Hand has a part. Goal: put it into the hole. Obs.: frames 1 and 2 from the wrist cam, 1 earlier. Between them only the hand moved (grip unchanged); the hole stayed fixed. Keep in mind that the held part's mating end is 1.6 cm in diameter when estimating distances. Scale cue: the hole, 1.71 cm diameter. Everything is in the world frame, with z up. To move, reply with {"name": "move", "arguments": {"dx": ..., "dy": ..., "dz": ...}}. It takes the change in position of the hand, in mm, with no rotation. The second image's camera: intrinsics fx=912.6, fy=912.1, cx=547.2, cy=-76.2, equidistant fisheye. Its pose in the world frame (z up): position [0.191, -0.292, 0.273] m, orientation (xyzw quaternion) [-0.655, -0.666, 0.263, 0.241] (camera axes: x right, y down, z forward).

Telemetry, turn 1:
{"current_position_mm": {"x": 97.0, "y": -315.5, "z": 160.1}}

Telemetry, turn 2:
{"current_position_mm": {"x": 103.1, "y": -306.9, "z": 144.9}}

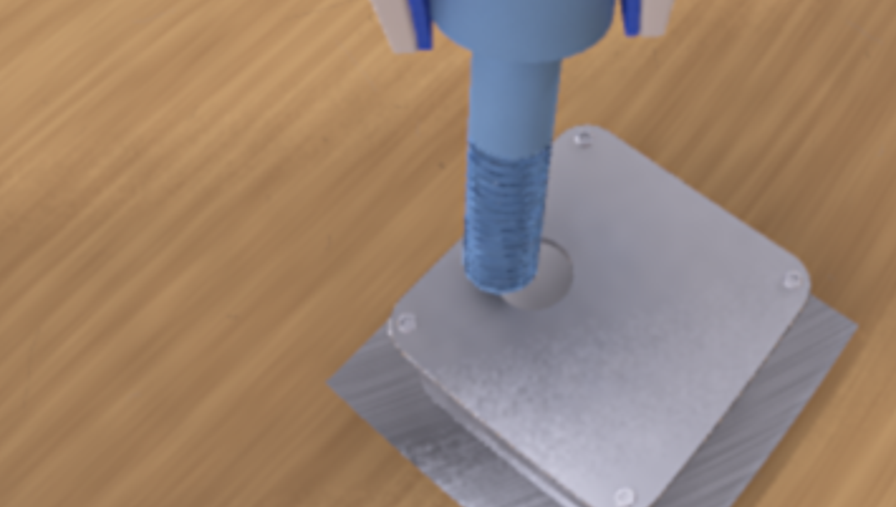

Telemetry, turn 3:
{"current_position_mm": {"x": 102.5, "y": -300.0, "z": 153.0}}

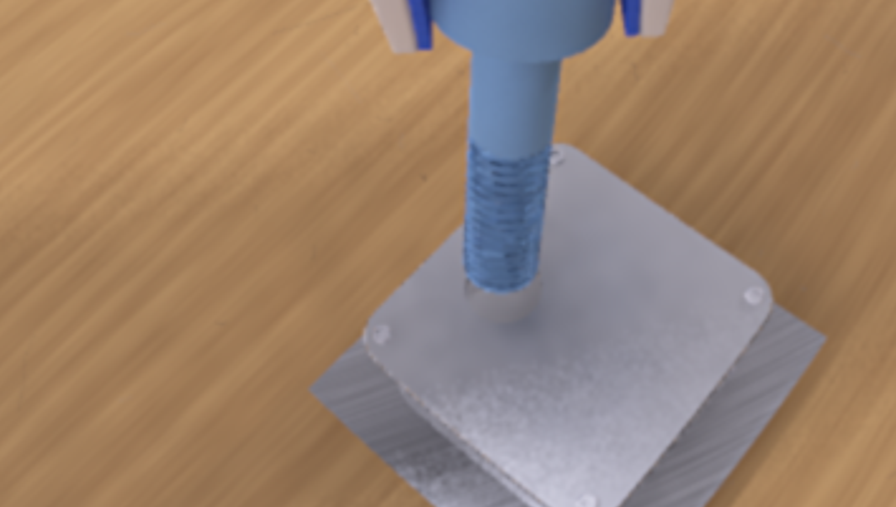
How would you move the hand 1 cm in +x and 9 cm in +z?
{"name": "move", "arguments": {"dx": 10.0, "dy": 0.0, "dz": 90.0}}
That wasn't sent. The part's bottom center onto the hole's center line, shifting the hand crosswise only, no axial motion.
{"name": "move", "arguments": {"dx": 1.1, "dy": 0.1, "dz": 0.0}}
